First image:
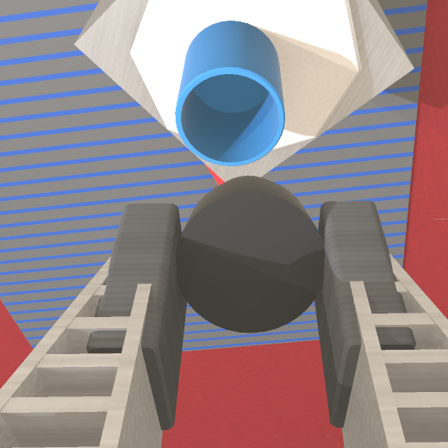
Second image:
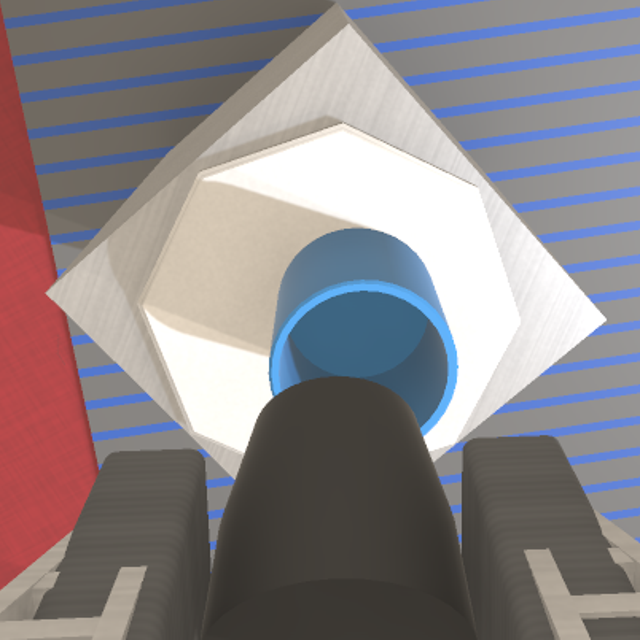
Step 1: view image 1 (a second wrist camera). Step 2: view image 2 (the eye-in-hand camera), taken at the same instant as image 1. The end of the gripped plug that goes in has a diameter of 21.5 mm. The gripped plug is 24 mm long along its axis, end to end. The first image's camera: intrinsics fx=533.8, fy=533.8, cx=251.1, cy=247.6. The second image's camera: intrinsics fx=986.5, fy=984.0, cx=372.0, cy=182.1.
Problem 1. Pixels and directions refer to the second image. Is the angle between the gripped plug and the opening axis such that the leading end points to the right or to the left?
right

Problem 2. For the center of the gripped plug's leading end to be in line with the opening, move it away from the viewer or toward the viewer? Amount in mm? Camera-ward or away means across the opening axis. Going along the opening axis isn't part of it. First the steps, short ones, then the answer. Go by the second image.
The second image: leading end at (336, 435), opening at (363, 371)
The first image: leading end at (248, 217), opening at (230, 121)
Let g be the gap along the axis, d the offset away from the second image's camera, and s the offset to the right in the second image
s ≈ -3.6 mm
In the second image it looks 6.0 mm out along the axis: 0.39 g + 0.92 d + 0.03 s = 6.0
In the first image it looks 18.0 mm out along the axis: 0.49 g - 0.87 d + 0.1 s = 18.0
Solving: g = 28.1 mm, d = -5.3 mm
=> away, 5.3 mm

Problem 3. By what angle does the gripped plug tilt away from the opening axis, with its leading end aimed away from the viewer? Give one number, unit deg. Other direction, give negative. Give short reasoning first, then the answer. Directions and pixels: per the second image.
Leading end at (336, 435)
20 mm back along its center line: (338, 617)
If it were straight, that would be at (339, 547)
The difference has a component of 80.1 px away from the viewer
At about 10.77 px/mm, that's 80.1 / 10.77 = 7.4 mm
Its back end leans asin(7.4 / 20) = 22° that way, so its leading end points toward the viewer
=> -22
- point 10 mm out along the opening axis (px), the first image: (229, 144)
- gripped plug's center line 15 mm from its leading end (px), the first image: (249, 245)
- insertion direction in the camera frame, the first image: [-0.01, -0.68, 0.74]
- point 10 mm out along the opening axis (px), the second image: (367, 404)
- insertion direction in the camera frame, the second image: [-0.05, -0.20, 0.98]
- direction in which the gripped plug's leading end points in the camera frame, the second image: [-0.04, -0.56, 0.83]
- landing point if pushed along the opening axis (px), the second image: (333, 336)
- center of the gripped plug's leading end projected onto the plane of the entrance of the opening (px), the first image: (247, 140)

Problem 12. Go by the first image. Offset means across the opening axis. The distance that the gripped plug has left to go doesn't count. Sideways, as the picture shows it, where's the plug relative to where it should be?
Too far right
